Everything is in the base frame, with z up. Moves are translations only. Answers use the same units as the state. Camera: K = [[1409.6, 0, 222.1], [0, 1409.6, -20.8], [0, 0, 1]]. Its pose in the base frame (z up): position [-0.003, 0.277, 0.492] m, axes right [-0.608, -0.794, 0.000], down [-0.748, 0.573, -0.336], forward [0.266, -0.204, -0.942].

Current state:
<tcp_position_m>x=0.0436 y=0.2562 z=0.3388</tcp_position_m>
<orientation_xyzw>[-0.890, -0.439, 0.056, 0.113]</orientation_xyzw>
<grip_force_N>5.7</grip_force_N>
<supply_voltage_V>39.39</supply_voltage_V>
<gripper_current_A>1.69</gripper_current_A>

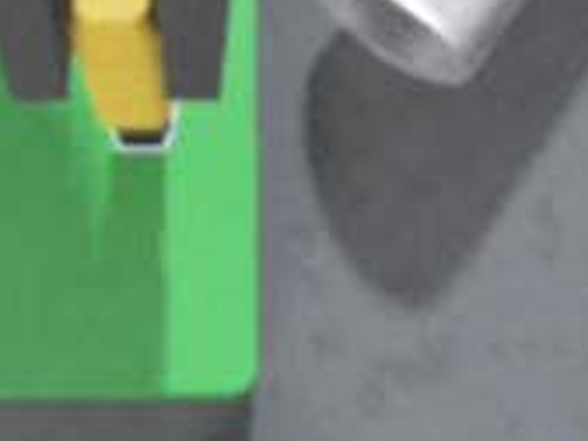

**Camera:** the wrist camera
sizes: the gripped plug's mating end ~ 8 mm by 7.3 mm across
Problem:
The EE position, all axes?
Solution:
x=0.0436 y=0.2562 z=0.3388
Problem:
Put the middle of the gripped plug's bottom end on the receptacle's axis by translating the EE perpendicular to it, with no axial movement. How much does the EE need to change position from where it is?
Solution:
x=0.0000 y=0.0000 z=0.0000
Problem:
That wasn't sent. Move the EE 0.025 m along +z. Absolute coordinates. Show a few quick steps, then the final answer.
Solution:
Now at x=0.0436 y=0.2562 z=0.3388
Move by x=0.0000 y=0.0000 z=0.0250
x: 0.0436 + 0.0000 = 0.0436
y: 0.2562 + 0.0000 = 0.2562
z: 0.3388 + 0.0250 = 0.3638
Answer: x=0.0436 y=0.2562 z=0.3638
